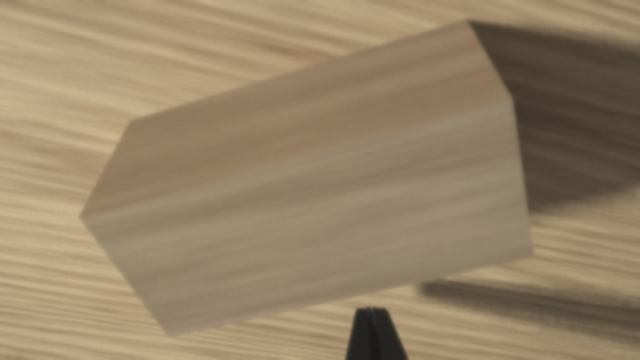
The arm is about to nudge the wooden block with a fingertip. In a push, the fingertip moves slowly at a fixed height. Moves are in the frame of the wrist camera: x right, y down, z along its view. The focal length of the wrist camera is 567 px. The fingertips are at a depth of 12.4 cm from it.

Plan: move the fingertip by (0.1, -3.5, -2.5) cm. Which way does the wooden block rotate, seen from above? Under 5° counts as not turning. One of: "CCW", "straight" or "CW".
CCW

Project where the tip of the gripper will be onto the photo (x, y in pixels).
(388, 151)

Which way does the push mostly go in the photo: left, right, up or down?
up
